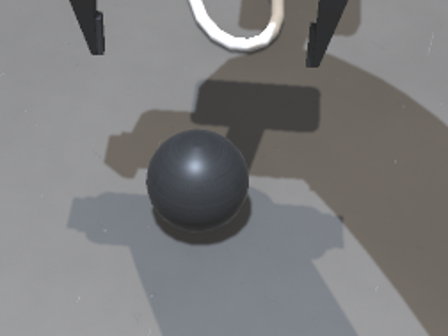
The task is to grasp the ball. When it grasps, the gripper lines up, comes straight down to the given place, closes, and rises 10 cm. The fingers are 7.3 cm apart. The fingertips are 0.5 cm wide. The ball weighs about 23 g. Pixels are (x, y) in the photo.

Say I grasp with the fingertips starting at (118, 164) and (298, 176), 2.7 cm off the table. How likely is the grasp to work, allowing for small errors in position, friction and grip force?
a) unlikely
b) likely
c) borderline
c
